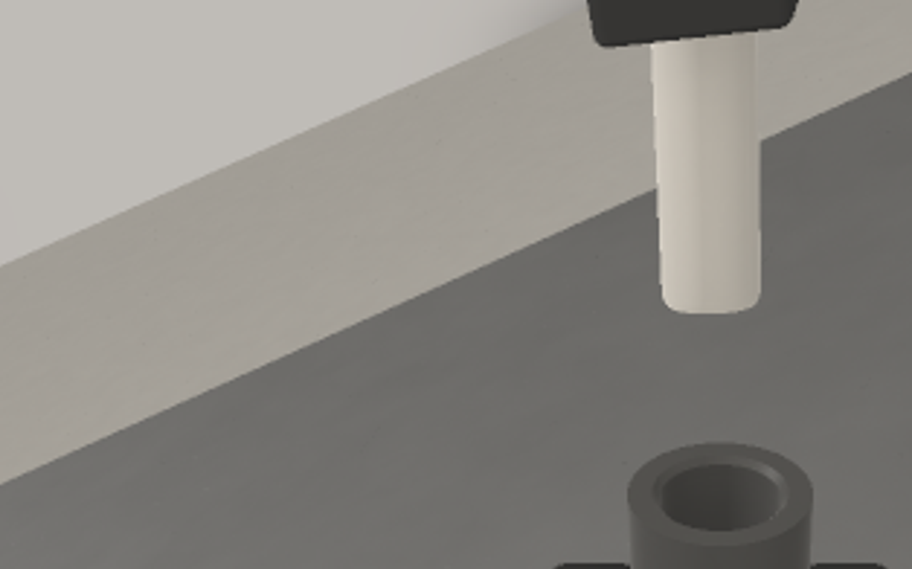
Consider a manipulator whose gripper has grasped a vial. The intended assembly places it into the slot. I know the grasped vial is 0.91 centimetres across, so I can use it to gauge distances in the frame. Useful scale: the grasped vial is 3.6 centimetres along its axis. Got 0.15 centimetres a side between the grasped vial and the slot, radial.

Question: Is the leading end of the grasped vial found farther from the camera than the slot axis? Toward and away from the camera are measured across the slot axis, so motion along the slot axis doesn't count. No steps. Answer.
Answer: Yes

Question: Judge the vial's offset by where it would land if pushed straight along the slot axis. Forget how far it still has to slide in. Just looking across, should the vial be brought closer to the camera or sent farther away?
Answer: closer

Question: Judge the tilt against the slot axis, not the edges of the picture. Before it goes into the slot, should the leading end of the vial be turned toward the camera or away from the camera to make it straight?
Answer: away

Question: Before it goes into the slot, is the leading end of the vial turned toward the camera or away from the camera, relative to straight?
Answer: toward
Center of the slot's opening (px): [720, 491]
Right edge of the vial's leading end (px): [756, 302]
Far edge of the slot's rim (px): [720, 458]
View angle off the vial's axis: 77 degrees
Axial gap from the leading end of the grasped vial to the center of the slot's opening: 19.0 mm
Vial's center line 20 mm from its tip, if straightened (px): [710, 83]
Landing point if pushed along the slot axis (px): [712, 477]
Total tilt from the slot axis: 13 degrees
